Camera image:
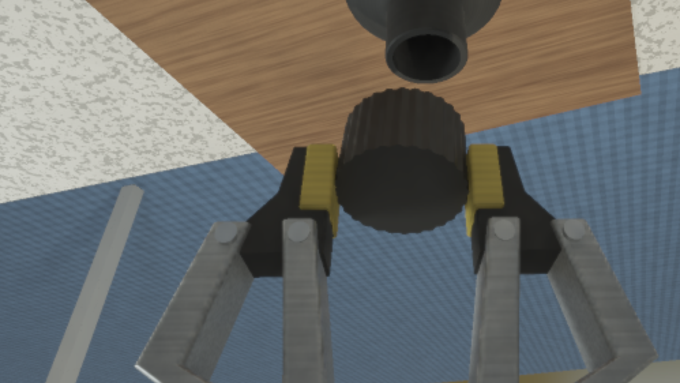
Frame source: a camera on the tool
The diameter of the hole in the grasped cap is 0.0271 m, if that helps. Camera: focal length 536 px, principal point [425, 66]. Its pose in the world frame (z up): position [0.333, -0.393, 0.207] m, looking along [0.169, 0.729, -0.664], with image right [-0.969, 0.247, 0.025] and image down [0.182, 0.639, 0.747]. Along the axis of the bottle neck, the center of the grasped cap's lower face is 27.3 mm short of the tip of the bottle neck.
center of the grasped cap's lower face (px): [405, 134]

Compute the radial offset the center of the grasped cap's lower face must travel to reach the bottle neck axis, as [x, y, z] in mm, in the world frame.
[-6.2, 1.8, 0.0]

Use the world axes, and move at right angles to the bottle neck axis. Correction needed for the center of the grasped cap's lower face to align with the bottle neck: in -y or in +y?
+y

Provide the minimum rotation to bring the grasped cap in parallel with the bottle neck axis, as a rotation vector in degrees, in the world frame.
[-12, 1, 0]

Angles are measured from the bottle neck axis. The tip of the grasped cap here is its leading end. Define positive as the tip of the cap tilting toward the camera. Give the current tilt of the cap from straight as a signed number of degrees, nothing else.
-12

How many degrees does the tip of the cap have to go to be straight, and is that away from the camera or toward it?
12°, toward the camera
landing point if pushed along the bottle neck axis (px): [405, 58]
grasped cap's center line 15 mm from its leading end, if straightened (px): [405, 184]

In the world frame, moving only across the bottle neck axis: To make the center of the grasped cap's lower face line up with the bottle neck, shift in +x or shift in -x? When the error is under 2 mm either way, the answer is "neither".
-x
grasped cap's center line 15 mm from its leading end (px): [402, 176]

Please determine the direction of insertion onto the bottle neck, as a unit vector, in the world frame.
[0.00, 0.00, -1.00]
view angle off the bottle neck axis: 48 degrees
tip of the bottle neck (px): [426, 58]

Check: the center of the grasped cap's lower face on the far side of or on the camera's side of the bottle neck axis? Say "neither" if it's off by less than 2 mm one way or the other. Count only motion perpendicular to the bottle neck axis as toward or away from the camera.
neither
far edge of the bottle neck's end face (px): [426, 84]
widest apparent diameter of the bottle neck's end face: 80 px
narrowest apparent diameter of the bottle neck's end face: 54 px
